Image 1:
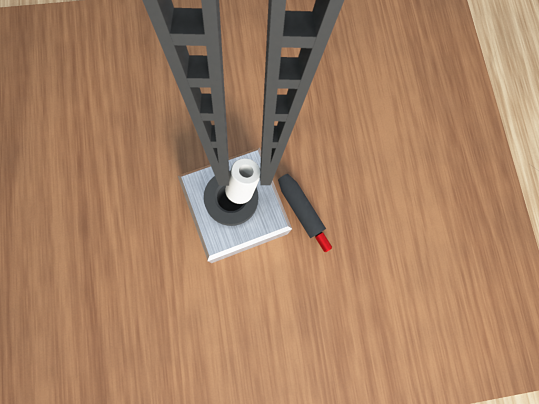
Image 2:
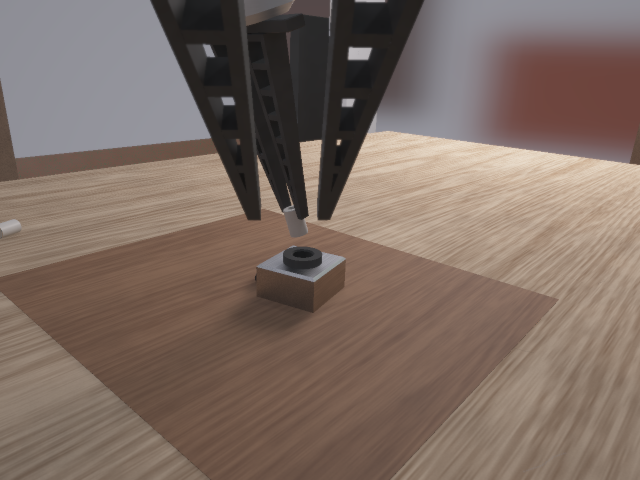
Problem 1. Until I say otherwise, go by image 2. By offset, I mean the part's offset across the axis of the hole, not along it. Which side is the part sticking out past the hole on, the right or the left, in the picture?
left
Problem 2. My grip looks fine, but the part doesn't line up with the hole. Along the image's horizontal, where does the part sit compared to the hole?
To the left of it.
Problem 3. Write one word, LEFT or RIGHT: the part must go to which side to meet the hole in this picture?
RIGHT
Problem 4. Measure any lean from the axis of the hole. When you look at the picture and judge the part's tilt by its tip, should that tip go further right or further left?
The tip should go further left.
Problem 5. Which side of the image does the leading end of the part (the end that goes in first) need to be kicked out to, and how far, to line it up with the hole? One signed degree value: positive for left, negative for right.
16.0°
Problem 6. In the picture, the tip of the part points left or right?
right
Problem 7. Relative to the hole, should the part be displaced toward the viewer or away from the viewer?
Toward the viewer
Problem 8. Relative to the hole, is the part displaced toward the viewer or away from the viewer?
Away from the viewer
